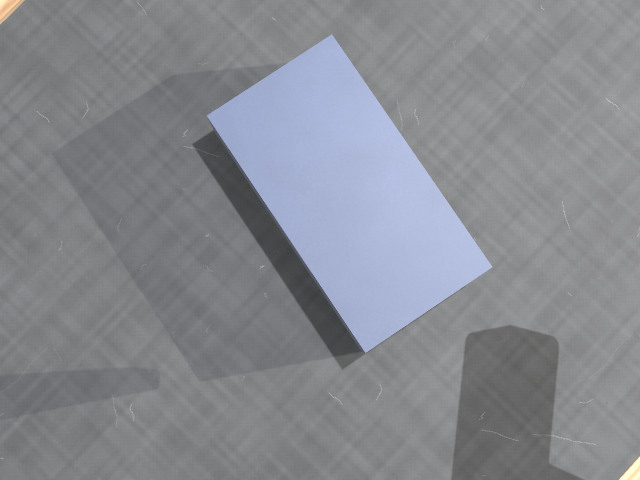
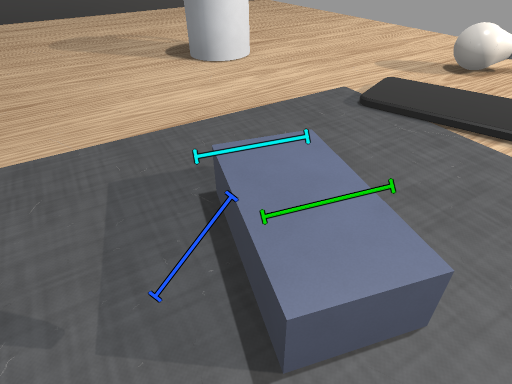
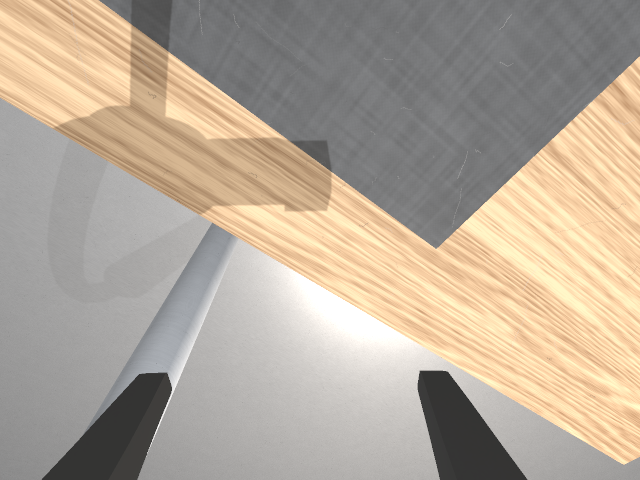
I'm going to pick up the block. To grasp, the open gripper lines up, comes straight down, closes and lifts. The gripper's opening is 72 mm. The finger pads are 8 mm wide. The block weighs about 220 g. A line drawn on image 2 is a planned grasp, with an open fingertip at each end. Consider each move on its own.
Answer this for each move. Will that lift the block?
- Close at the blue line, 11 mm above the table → No
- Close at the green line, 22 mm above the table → No
